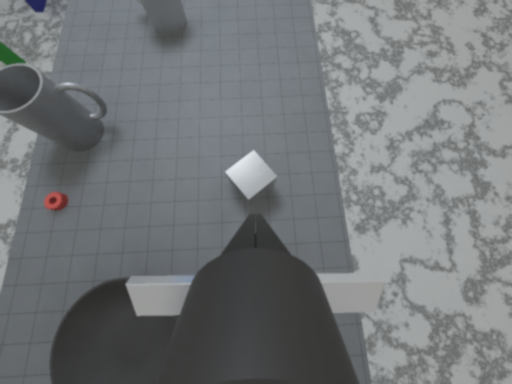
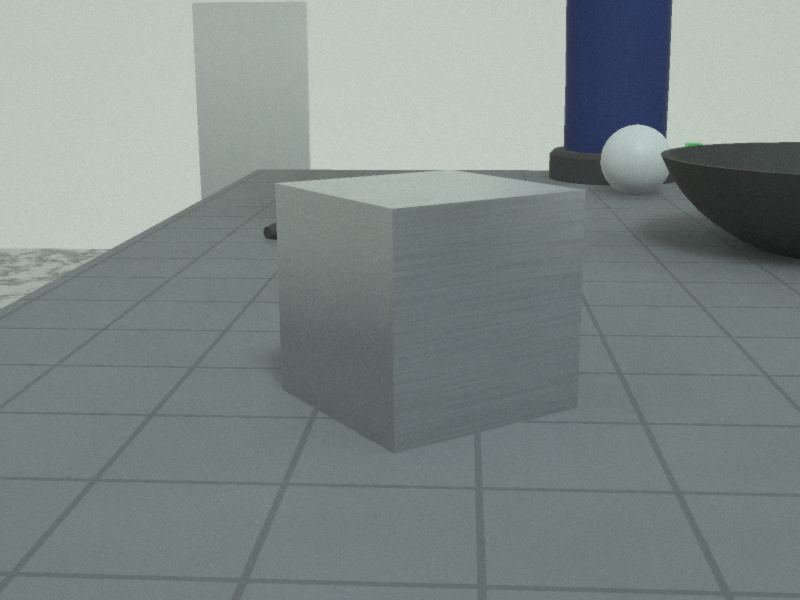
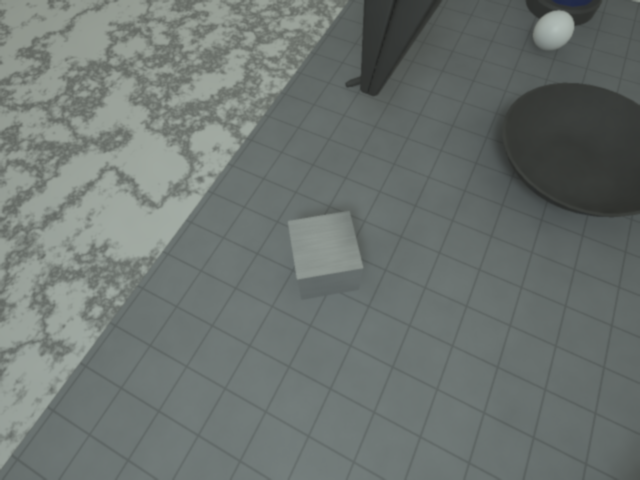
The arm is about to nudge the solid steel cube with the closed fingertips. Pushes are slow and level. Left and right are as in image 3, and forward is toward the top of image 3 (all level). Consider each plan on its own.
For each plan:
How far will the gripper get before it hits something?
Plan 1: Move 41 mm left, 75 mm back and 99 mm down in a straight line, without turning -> About 123 mm
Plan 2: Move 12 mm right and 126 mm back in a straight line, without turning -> All the way
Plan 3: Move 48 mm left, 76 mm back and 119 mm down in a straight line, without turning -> About 118 mm
